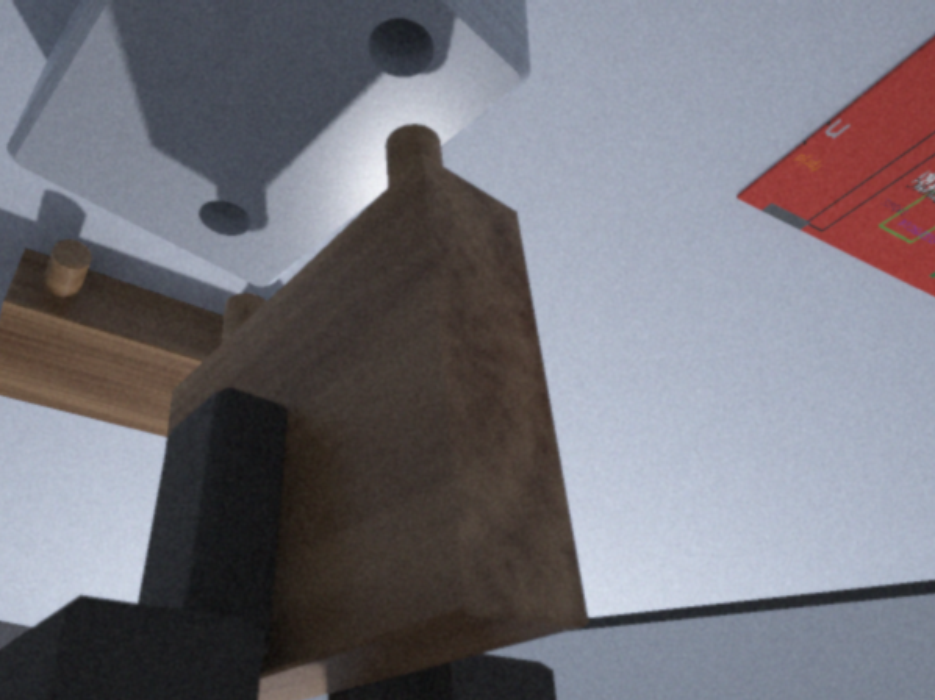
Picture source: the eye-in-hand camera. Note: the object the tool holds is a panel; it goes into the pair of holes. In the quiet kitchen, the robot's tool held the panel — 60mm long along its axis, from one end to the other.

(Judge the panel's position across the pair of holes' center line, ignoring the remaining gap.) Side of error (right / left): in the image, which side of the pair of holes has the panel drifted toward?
Right
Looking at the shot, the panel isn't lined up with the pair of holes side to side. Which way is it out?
Right
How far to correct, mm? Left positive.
4 mm
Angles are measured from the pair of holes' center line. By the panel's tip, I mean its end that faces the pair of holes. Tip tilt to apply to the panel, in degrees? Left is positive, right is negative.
-6°
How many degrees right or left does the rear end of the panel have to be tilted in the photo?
6° left.
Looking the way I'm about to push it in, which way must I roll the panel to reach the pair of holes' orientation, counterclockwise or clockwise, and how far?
Clockwise, 3°.
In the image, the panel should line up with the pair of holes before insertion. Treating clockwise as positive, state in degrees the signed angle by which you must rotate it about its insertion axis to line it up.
+3°
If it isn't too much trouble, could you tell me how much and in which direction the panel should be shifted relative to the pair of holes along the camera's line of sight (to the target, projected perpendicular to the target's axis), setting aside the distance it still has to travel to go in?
8 mm toward the camera
